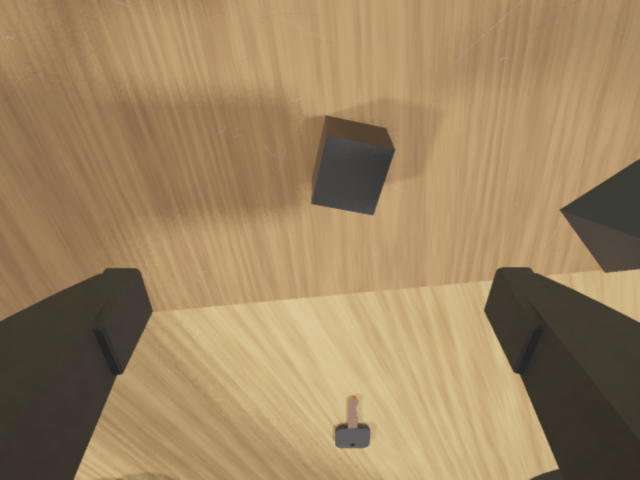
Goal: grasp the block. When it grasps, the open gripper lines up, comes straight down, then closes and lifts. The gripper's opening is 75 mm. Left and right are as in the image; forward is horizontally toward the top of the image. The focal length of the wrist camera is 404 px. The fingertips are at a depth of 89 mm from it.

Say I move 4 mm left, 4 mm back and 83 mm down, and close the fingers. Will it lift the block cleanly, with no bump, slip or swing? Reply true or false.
true
